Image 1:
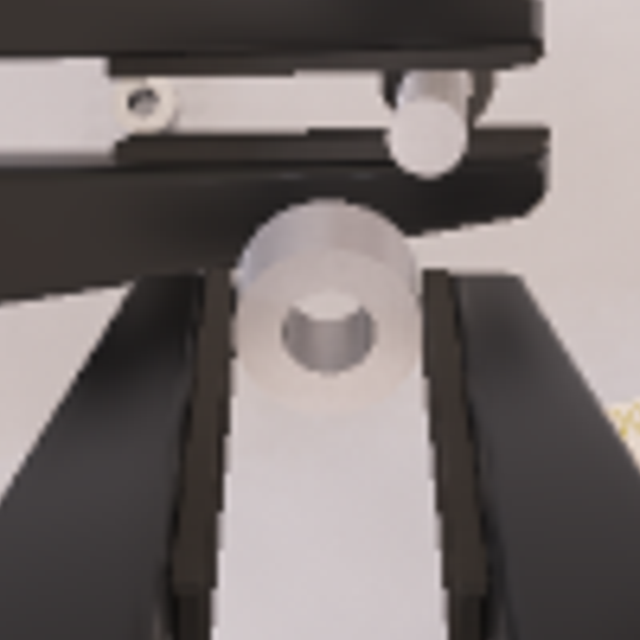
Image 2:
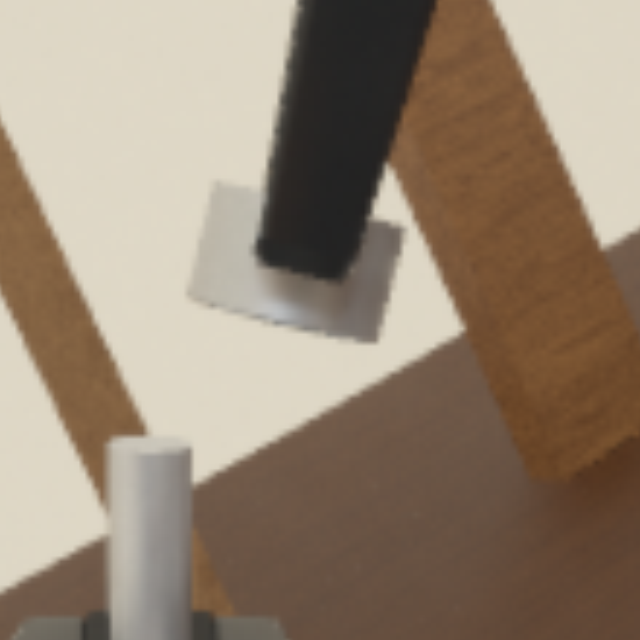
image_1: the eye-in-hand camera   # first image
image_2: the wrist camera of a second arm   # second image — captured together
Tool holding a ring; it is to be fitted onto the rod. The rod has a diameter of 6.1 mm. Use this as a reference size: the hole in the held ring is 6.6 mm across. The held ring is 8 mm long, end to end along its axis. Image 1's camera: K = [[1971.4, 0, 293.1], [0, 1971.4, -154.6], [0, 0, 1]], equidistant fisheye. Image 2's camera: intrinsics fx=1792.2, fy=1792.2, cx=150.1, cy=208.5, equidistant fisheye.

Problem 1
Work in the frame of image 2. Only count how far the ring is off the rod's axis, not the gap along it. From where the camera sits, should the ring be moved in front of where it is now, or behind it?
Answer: behind
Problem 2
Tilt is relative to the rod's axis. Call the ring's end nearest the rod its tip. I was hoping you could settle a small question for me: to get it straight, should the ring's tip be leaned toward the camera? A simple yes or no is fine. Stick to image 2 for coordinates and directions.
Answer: No
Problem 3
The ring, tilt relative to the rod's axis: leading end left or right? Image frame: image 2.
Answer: Left
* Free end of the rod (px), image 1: (427, 137)
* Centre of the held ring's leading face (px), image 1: (328, 281)
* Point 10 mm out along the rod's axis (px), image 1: (423, 160)
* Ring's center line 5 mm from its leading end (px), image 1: (328, 313)
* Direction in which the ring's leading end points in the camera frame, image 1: [0.01, -0.25, 0.97]
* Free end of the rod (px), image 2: (150, 443)
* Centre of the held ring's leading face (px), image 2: (281, 320)
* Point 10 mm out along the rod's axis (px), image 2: (150, 306)
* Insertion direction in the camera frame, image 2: [0.00, 1.00, 0.08]
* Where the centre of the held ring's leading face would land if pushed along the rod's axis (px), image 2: (280, 465)
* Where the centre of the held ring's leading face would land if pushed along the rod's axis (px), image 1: (338, 251)
